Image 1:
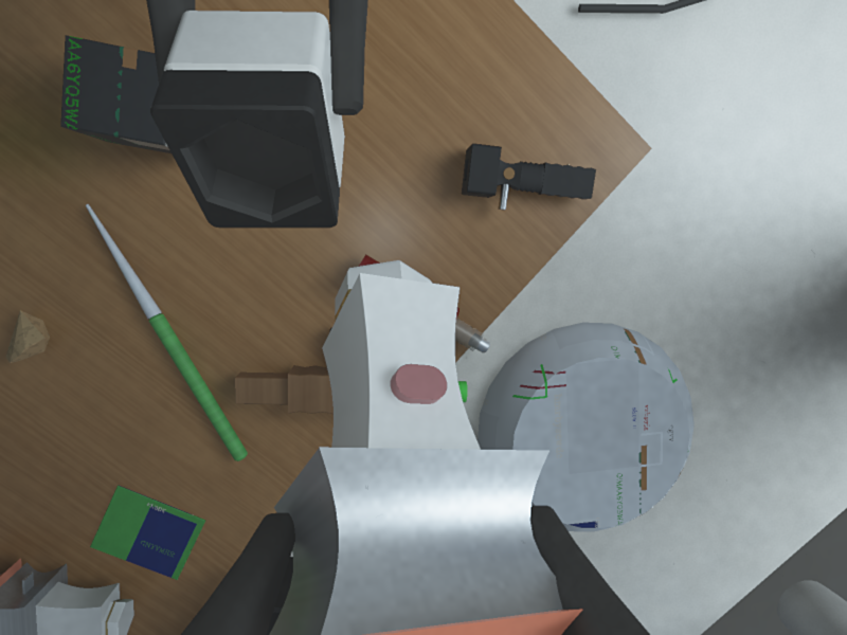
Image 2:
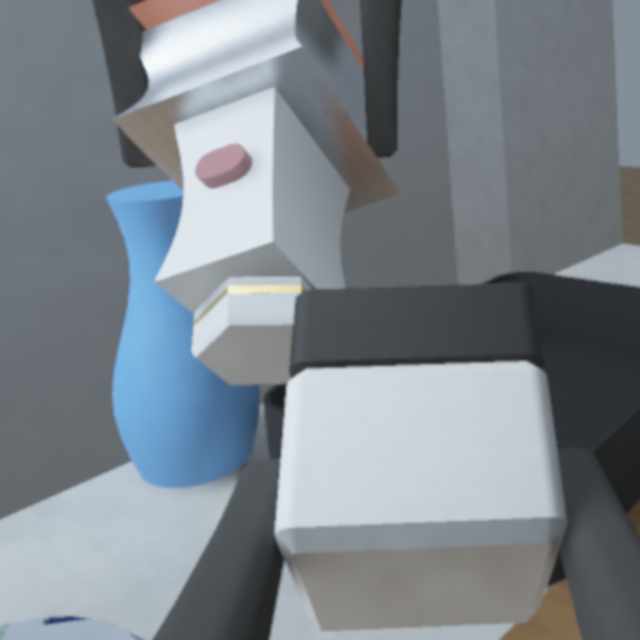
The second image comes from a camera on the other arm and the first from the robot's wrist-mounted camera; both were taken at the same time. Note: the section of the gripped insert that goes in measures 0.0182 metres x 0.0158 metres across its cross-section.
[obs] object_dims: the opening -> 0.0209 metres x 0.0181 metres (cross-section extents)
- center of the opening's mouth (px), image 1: x=255, y=176
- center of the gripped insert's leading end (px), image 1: x=383, y=287
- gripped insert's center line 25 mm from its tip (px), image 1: x=392, y=417
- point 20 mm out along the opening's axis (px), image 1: x=236, y=279
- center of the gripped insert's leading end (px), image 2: x=263, y=356
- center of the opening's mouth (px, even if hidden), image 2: x=416, y=352
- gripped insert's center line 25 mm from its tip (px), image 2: x=266, y=208
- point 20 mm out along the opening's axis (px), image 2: x=412, y=209
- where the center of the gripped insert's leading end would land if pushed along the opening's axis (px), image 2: x=255, y=429
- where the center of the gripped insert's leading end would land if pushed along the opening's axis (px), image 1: x=384, y=242
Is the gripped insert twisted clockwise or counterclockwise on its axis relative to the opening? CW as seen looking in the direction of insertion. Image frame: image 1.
clockwise
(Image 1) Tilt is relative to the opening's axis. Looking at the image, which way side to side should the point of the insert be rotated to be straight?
Right
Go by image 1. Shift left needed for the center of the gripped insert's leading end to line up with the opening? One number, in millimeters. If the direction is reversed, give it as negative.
23.2
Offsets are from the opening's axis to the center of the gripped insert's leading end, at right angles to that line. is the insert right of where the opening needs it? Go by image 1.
yes
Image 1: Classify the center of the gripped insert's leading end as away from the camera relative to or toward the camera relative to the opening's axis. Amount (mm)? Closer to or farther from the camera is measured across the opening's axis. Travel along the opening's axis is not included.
away, 12.8 mm
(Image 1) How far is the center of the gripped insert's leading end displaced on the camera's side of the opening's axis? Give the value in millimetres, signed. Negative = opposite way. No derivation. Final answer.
-12.8
